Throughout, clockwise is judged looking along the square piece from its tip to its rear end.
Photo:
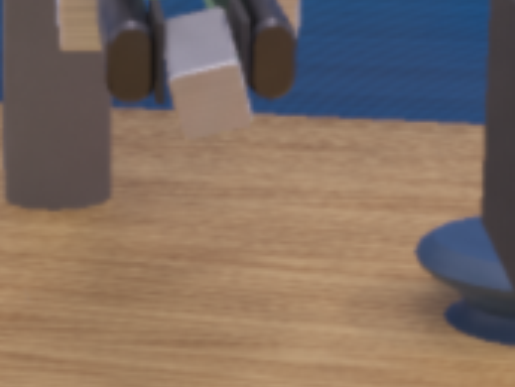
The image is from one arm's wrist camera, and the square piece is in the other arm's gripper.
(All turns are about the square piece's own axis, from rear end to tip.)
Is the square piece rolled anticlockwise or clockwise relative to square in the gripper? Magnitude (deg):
Anticlockwise, 14°
